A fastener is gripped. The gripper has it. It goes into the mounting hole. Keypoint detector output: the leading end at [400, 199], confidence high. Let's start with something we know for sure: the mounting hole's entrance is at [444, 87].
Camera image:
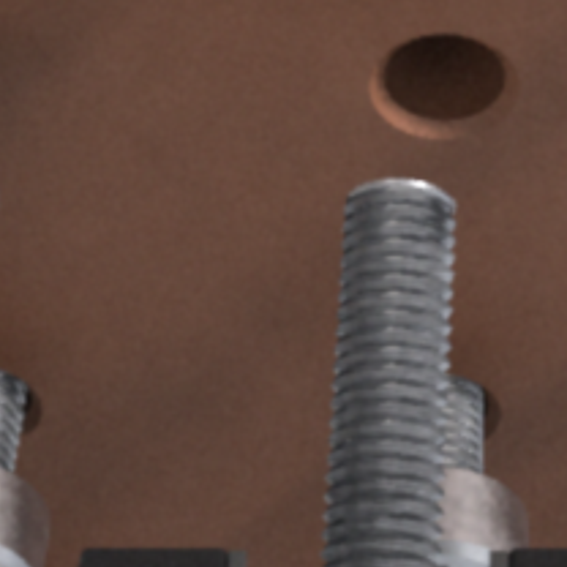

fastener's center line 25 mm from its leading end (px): [381, 553]
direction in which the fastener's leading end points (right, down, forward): [0.06, -0.87, 0.48]
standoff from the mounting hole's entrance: 11.1 mm
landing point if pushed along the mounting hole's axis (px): [402, 88]
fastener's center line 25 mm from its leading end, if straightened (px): [394, 497]
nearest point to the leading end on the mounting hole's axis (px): [444, 199]
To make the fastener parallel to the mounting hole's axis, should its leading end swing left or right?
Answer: left
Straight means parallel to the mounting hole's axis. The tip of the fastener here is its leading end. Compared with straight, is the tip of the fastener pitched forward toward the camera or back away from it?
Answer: The tip is pitched forward toward the camera.
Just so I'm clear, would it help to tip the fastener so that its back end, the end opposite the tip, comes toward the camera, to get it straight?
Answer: Yes
